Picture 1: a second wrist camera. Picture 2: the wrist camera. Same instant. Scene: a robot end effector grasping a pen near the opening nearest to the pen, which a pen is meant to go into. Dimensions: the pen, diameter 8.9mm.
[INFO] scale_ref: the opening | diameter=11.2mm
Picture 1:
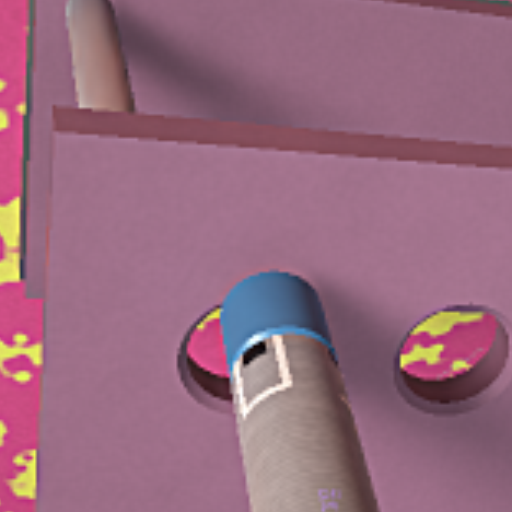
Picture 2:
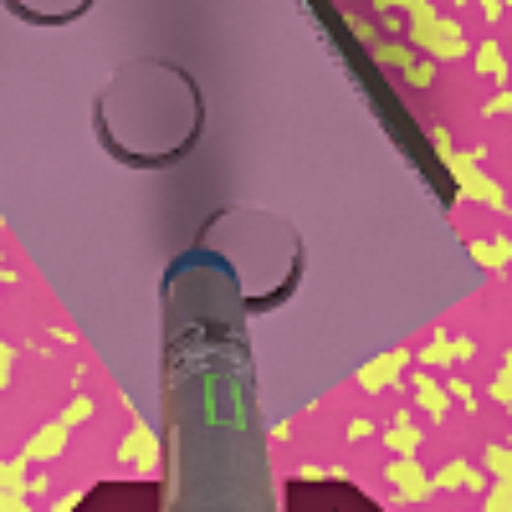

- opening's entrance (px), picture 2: (248, 258)
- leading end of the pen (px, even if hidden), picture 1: (270, 308)
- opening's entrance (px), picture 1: (250, 357)
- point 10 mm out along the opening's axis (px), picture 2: (248, 275)
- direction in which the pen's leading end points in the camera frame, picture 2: [0.00, -0.01, 1.00]
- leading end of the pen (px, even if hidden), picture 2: (200, 285)
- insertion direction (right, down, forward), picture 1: [-0.33, -0.55, 0.76]
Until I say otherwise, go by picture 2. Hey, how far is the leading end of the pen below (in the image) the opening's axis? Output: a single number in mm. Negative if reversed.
2.9
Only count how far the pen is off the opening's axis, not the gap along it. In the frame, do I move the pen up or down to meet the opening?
up
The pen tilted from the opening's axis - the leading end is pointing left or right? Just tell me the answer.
left
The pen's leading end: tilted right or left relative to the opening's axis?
left
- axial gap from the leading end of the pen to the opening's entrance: 1.4 mm
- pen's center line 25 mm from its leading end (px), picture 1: (311, 491)
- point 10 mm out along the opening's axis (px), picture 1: (269, 422)
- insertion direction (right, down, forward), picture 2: [0.05, 0.02, 1.00]
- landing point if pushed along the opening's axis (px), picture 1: (267, 300)
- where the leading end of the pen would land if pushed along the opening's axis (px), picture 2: (200, 282)
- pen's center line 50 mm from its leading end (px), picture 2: (211, 413)
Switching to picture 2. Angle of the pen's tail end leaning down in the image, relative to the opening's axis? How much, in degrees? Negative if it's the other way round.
1
